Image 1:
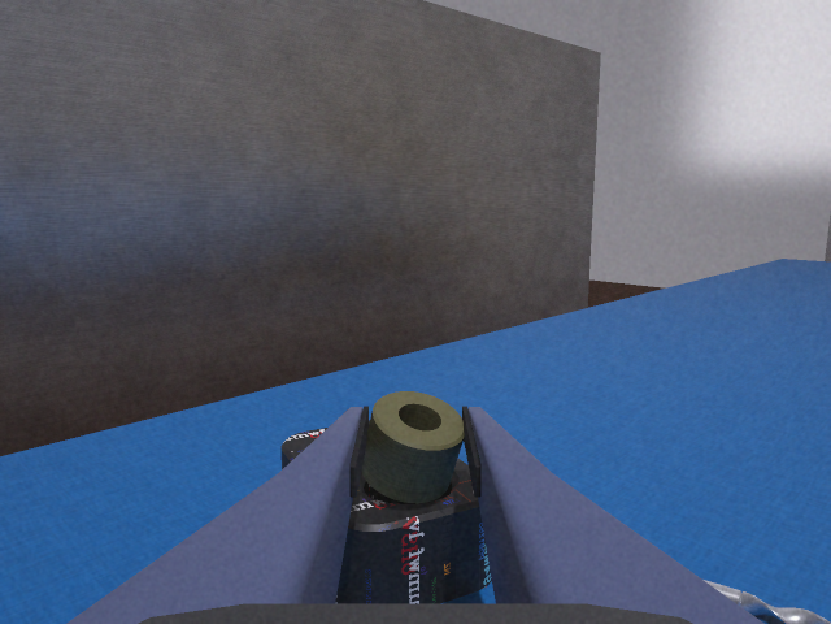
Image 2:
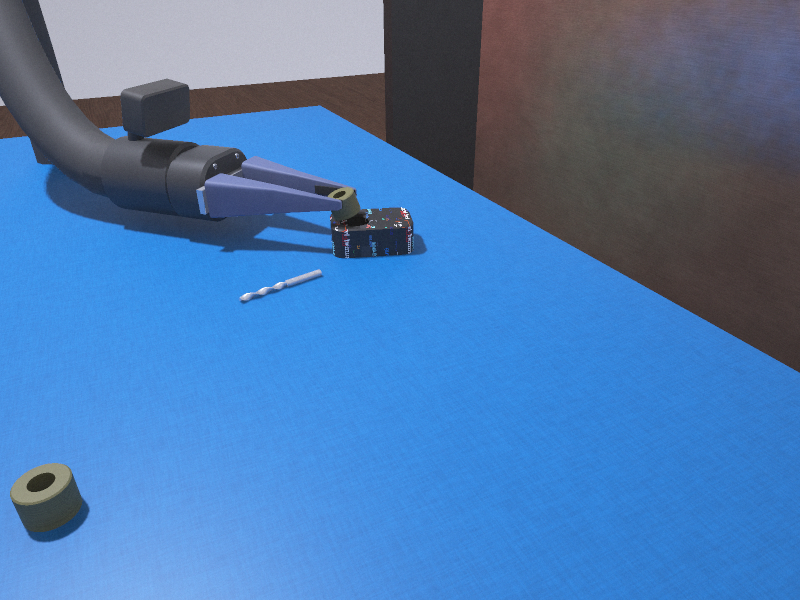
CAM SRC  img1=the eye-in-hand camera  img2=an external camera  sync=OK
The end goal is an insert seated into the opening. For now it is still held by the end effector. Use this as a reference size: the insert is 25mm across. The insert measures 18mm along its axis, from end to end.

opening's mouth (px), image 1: (407, 479)
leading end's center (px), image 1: (405, 470)
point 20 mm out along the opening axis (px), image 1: (407, 412)
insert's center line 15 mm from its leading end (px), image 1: (417, 426)
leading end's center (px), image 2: (347, 212)
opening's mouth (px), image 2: (354, 219)
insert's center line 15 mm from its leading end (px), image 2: (340, 197)
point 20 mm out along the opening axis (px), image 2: (353, 197)
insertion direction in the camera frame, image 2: [0.01, 0.87, 0.49]
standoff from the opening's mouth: 5.9 mm
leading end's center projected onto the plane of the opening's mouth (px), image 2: (347, 218)
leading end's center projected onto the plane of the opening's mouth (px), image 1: (405, 490)
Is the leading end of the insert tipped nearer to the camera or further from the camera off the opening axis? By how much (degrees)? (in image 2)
further, 6°
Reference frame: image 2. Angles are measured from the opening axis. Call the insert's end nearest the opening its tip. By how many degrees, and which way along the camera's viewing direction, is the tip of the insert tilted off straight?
6° away from the camera
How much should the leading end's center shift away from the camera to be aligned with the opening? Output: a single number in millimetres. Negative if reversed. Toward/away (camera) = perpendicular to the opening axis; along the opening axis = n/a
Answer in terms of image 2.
-3.3
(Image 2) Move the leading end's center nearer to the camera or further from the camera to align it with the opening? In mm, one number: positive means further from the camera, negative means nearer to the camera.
-3.3
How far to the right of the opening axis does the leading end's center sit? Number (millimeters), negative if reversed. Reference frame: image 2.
-5.8
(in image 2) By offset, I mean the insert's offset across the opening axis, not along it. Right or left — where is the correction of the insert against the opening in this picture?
Right
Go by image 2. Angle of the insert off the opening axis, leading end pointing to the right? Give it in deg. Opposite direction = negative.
19
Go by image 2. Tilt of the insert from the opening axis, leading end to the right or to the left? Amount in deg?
right, 19°
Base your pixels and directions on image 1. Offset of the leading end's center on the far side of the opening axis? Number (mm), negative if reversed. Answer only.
-6.6
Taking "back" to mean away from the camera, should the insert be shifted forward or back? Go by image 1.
back
